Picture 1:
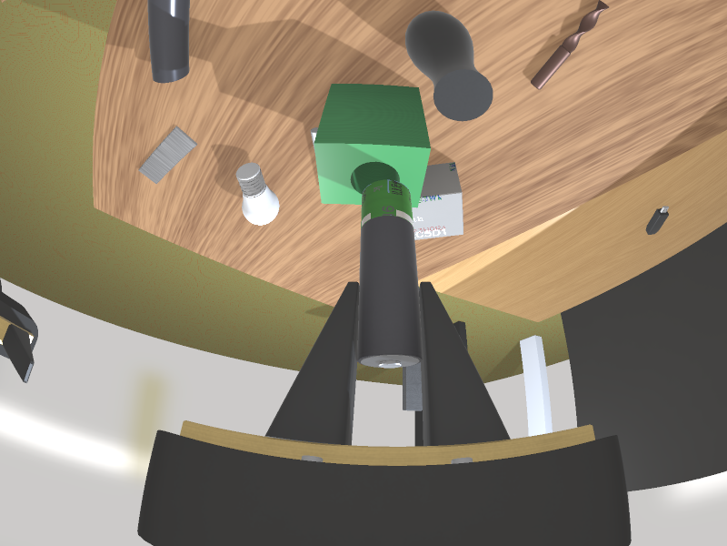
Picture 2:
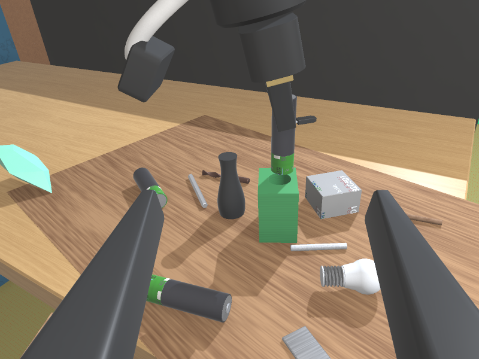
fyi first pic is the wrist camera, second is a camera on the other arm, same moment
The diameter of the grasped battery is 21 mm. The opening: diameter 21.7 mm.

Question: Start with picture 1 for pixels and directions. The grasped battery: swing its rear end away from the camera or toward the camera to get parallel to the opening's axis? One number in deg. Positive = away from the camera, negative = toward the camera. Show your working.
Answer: If it were straight, the grasped battery would be seen about 46° from end-on
It's seen about 47° from end-on
Its rear end leans 47 - 46 = 1° away from the camera, so its tip points toward the camera
Final answer: -1

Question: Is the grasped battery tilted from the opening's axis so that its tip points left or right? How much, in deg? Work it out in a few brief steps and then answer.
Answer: Tip at (386, 196)
50 mm back along its center line: (389, 305)
If it were straight, that would be at (385, 303)
The difference has a component of 3.3 px right
At about 2.91 px/mm, that's 3.3 / 2.91 = 1.1 mm
Its rear end leans asin(1.1 / 50) = 1° that way, so its tip points left
Final answer: left, 1°

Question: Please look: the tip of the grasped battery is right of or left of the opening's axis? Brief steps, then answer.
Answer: Tip at (386, 196), opening at (375, 180)
Gap along the axis ≈ 7.0 mm
Pushed straight in, it lands at (386, 185)
Its miss has a component of 11.1 px right
Scale that way ≈ 2.27 px/mm
Offset = 11.1 / 2.27 = 4.9 mm
Final answer: right

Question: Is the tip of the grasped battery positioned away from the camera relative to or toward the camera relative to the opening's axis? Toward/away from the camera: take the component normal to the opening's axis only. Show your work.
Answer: Picture 1: tip at (386, 196), opening at (375, 180)
Picture 2: tip at (282, 169), opening at (279, 178)
Let g be the gap along the axis, d the offset away from picture 1's camera, and s the offset to the right in picture 1
s ≈ 4.9 mm
In picture 1 it looks 6.7 mm out along the axis: 0.68 g + 0.73 d - 0.02 s = 6.7
In picture 2 it looks 2.4 mm across the axis (right is positive): 1.0 d - 0.07 s = 2.4
Solving: g = 7.1 mm, d = 2.7 mm
Final answer: away

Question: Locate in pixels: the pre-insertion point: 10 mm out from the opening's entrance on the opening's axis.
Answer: (374, 196)

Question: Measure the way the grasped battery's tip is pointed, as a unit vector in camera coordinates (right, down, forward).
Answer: [0.01, -0.88, 0.48]

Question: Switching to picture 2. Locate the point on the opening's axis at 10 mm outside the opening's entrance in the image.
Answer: (279, 169)

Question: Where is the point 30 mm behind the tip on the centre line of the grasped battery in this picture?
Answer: (283, 140)

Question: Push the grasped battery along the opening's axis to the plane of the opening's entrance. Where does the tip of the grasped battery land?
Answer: (282, 176)

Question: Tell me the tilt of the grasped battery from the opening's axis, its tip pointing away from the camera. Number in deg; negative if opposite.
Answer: -1

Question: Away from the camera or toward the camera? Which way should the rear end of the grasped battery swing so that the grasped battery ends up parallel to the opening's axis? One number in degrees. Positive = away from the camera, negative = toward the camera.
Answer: -1
